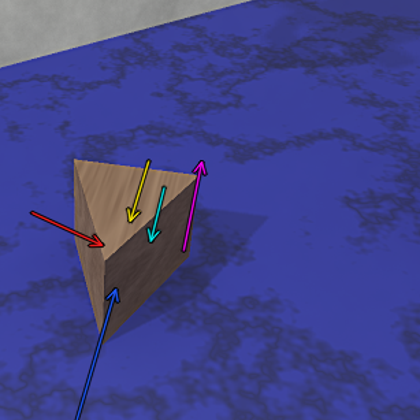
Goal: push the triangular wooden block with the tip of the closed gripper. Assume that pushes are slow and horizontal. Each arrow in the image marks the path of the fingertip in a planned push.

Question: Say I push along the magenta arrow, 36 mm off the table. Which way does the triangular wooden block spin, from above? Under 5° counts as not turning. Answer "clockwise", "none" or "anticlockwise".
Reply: anticlockwise
